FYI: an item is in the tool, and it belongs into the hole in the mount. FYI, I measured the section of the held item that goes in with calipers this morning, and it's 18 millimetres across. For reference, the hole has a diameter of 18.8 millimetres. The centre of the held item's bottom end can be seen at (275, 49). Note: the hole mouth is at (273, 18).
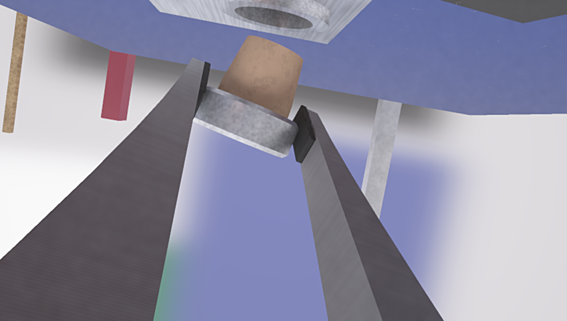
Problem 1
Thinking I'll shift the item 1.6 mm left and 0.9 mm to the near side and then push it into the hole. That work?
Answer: No. Swing the item's rear end 12.7° right and 2.5° to the far side, pivoting on its leading end. Then make that move, and slide it straight in.
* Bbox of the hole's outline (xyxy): [234, 6, 312, 28]
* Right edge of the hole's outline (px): (312, 25)
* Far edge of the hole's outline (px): (272, 26)
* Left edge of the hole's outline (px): (234, 10)
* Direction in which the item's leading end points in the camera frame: [0.38, -0.92, -0.02]
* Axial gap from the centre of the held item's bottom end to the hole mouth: 6.9 mm
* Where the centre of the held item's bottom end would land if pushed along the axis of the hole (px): (280, 20)
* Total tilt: 12.9°
